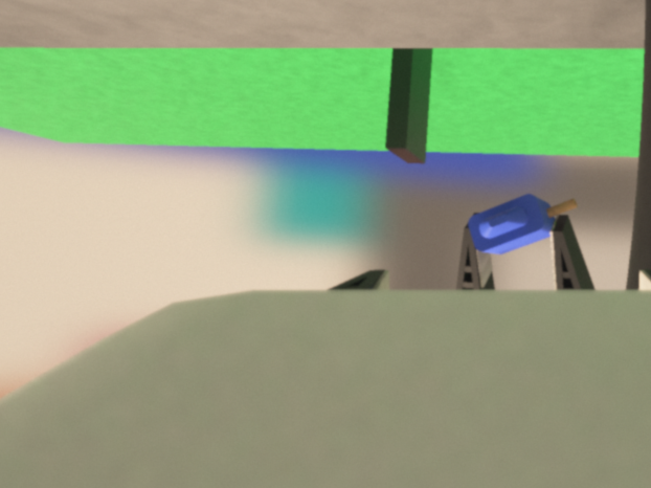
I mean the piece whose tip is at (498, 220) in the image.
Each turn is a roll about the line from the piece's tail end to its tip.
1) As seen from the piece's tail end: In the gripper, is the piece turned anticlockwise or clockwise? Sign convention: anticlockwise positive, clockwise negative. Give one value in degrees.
-22
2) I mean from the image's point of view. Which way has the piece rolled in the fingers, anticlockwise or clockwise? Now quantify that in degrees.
22° anticlockwise
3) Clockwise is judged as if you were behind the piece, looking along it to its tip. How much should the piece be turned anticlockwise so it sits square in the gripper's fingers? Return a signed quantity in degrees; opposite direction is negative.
22
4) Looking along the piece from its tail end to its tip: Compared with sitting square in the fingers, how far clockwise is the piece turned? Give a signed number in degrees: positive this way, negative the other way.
22
